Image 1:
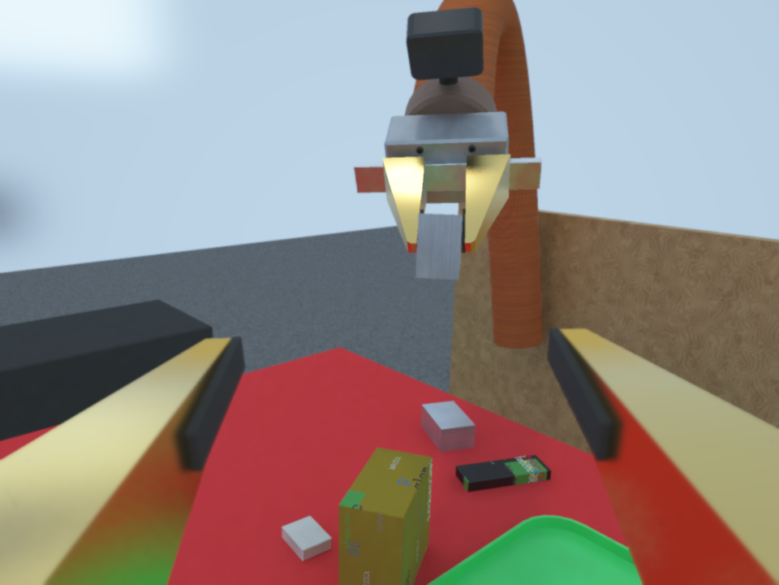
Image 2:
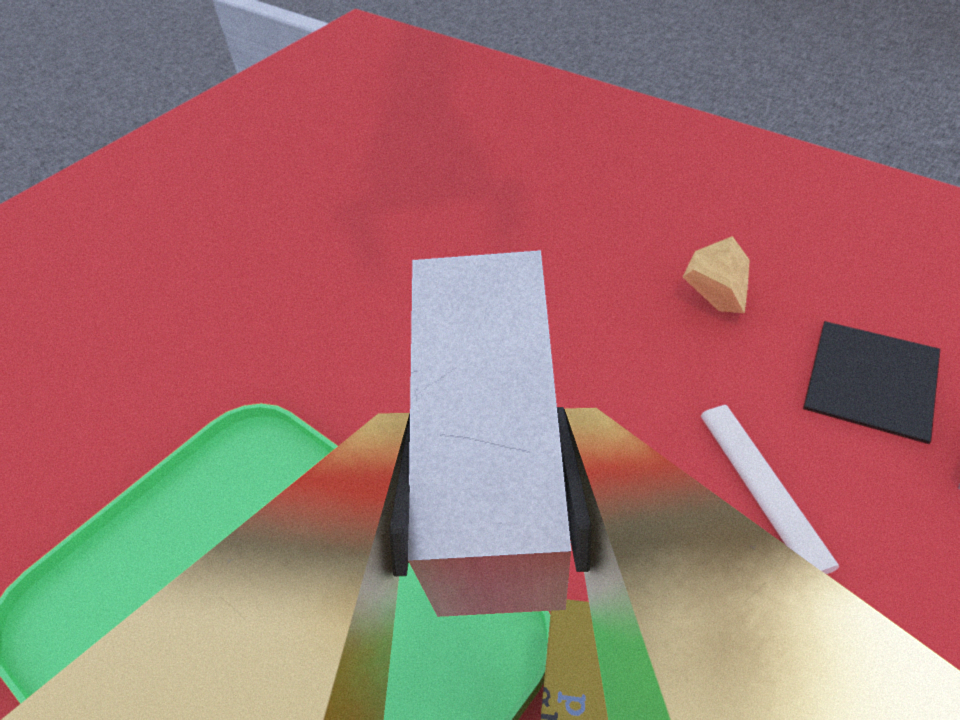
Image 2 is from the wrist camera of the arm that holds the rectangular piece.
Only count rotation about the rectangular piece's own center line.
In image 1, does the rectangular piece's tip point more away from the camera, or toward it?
Toward
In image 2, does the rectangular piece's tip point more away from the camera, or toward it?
Away
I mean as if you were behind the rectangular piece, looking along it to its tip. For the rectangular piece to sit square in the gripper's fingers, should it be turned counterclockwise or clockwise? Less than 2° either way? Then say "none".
Clockwise
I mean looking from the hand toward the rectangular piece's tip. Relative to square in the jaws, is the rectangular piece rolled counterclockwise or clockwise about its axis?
Counterclockwise
